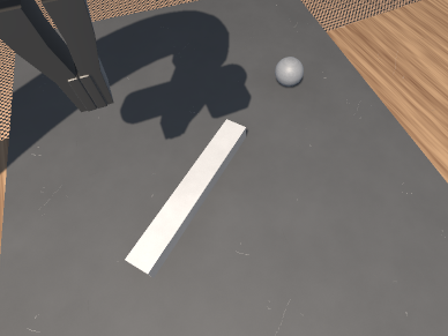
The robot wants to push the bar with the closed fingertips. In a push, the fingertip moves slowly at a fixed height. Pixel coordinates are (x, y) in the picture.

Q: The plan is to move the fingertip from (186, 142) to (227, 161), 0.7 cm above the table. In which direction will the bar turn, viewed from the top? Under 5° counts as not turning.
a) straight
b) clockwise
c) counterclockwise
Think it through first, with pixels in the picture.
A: In the picture, it goes mostly right.
The center of mass is at (194, 189).
The push's line passes above the center of mass.
Pushing right, above the center of mass, turns it clockwise.
Answer: b
